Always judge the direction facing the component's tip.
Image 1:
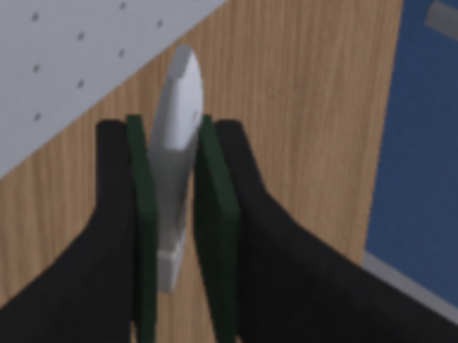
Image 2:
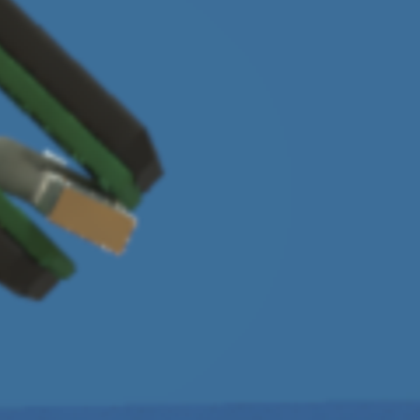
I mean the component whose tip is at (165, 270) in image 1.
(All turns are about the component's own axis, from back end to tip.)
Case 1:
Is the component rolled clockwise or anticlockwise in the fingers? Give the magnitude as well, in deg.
17.9 degrees anticlockwise
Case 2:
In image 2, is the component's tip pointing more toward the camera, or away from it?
toward
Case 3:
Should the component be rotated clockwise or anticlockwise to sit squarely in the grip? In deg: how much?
17.9 degrees clockwise
